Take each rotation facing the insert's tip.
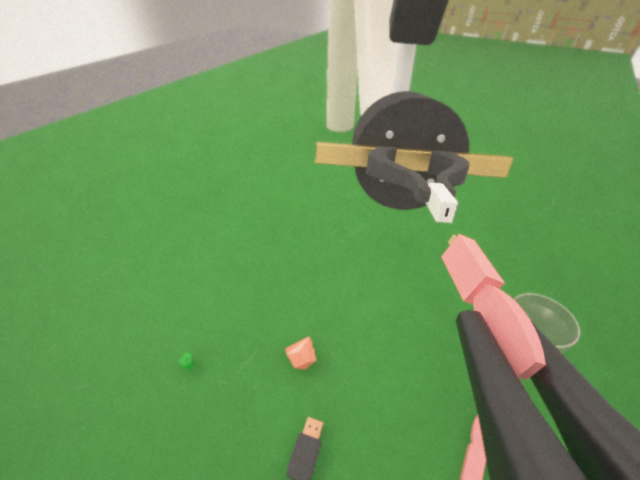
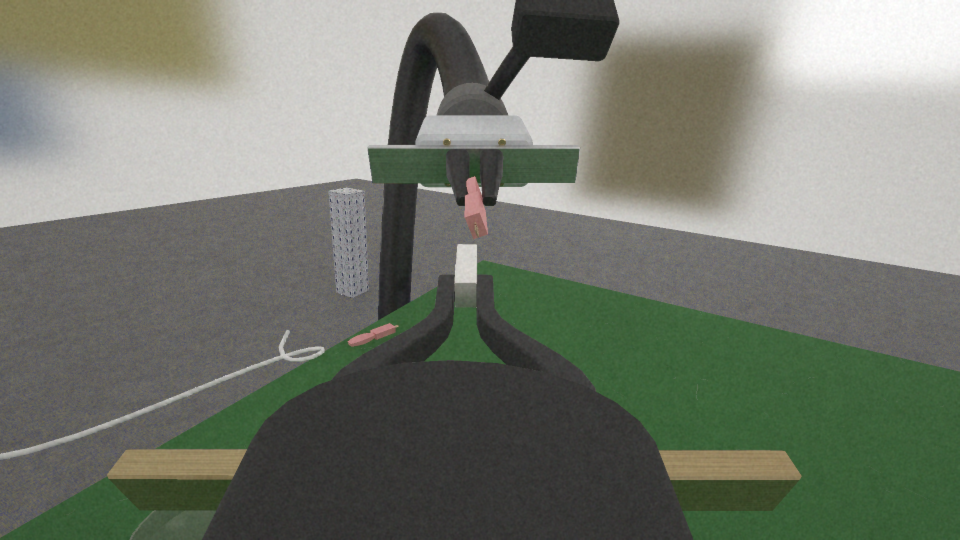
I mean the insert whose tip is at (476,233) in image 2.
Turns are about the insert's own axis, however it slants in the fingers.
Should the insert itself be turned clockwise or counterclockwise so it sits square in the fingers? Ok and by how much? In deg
clockwise, 20 degrees

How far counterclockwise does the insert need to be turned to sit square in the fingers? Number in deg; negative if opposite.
-20
